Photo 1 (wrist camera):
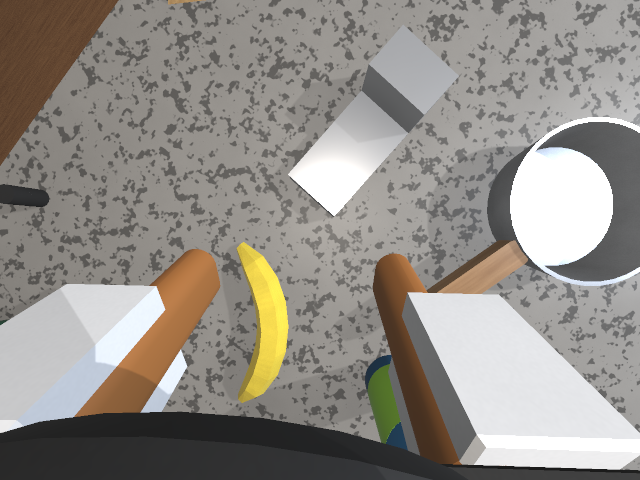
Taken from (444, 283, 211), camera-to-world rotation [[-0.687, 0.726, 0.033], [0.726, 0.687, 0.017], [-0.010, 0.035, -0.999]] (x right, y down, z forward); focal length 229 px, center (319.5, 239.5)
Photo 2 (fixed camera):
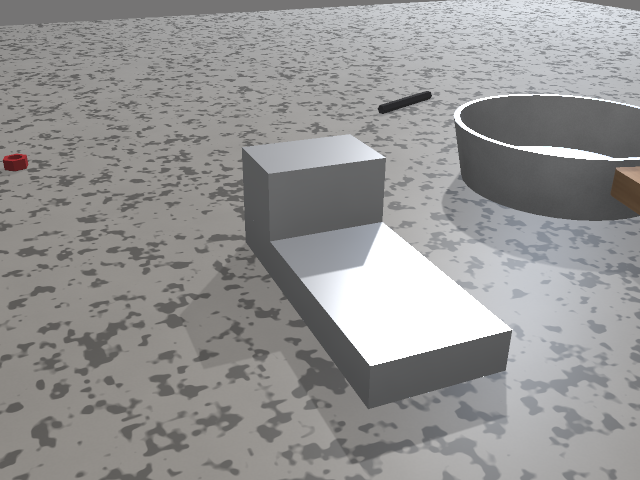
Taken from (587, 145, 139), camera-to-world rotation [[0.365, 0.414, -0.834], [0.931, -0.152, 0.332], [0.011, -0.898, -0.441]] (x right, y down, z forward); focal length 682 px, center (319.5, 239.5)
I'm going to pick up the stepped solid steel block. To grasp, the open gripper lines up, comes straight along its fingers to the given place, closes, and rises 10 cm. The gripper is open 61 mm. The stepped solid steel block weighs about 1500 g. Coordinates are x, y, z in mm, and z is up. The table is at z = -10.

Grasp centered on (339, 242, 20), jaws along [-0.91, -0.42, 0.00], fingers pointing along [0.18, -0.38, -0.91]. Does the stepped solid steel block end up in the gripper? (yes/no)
no

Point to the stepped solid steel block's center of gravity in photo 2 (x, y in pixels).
(340, 245)
